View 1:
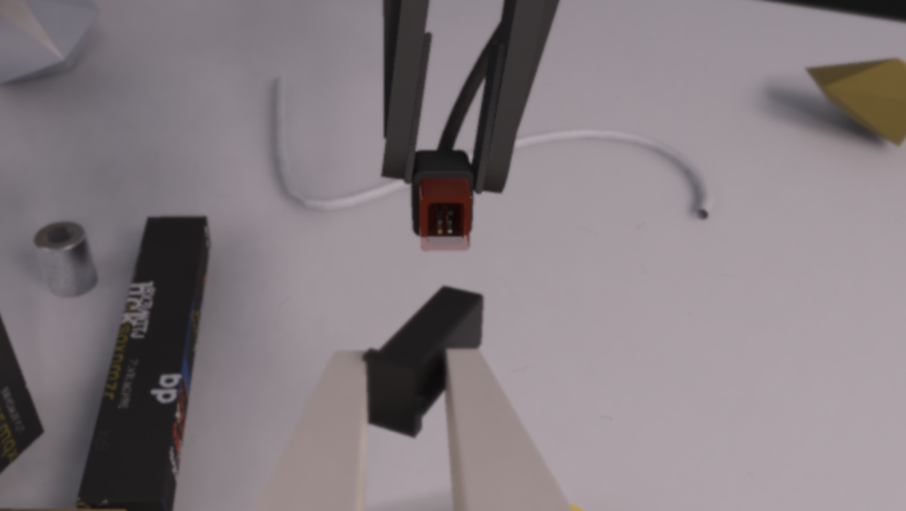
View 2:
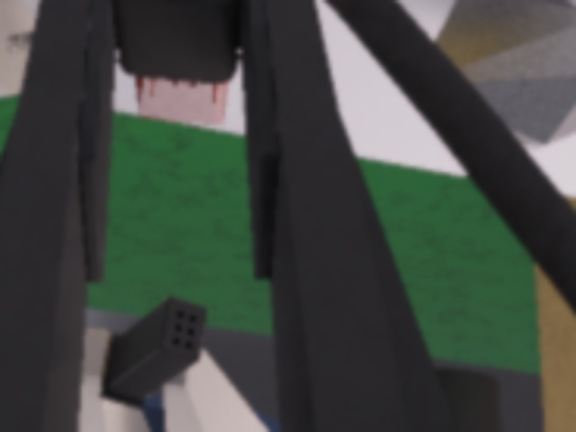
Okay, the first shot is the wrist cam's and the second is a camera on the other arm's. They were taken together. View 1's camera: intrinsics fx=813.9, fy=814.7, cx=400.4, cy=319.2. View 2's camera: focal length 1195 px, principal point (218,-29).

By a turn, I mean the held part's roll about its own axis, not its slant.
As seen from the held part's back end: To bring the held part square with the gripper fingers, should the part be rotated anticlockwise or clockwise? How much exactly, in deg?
0.0°

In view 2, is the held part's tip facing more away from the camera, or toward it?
Toward
